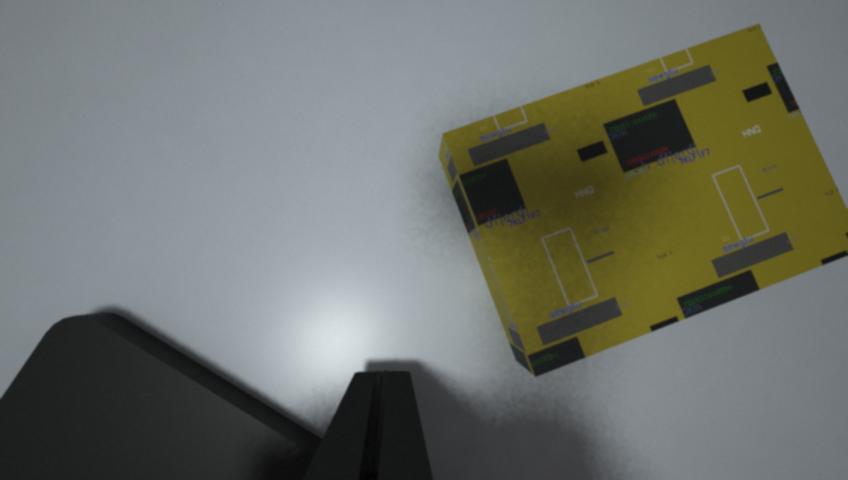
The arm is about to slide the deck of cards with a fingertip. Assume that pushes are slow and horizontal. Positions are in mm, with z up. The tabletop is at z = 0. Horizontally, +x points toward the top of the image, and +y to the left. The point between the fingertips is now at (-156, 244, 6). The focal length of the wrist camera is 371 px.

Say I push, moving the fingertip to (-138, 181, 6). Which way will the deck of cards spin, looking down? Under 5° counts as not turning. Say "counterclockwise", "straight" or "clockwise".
counterclockwise

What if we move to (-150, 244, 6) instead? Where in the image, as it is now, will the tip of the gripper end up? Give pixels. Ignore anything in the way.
(383, 357)
